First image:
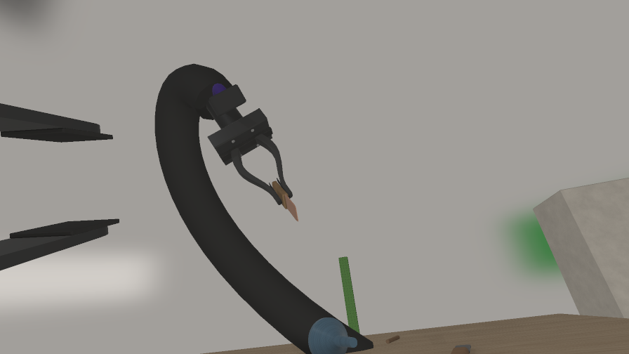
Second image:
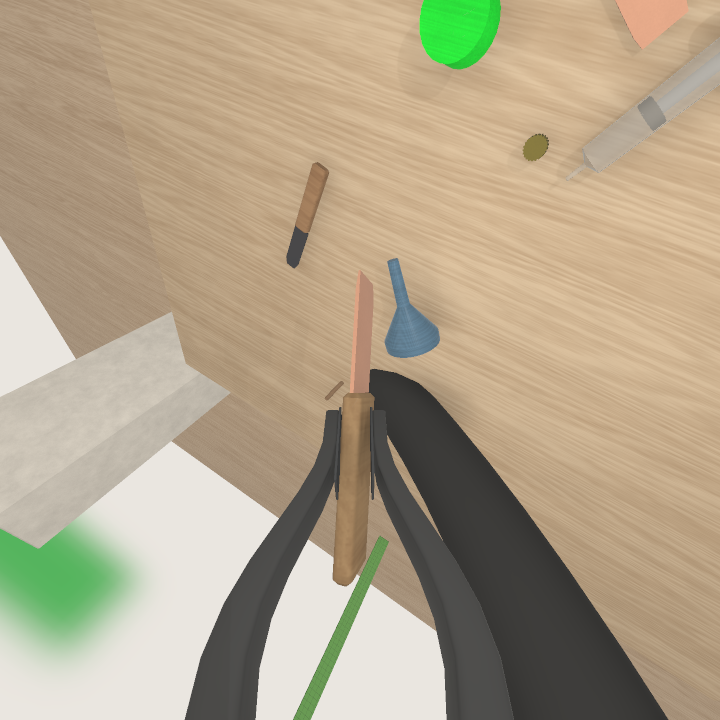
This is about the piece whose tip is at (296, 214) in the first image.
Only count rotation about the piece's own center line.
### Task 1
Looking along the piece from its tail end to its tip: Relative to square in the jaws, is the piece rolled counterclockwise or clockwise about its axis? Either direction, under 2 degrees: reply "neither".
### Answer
counterclockwise
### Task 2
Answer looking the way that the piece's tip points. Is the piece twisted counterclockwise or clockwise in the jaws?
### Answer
counterclockwise
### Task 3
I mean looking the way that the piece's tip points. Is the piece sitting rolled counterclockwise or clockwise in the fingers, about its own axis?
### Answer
counterclockwise
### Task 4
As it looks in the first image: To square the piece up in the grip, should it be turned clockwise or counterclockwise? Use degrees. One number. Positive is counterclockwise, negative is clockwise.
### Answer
+18.0
